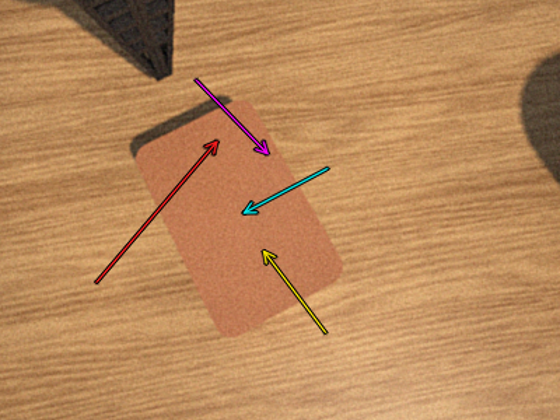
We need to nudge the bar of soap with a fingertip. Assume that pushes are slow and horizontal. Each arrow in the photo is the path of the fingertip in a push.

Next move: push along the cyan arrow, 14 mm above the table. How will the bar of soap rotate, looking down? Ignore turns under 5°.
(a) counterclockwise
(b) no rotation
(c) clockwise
b
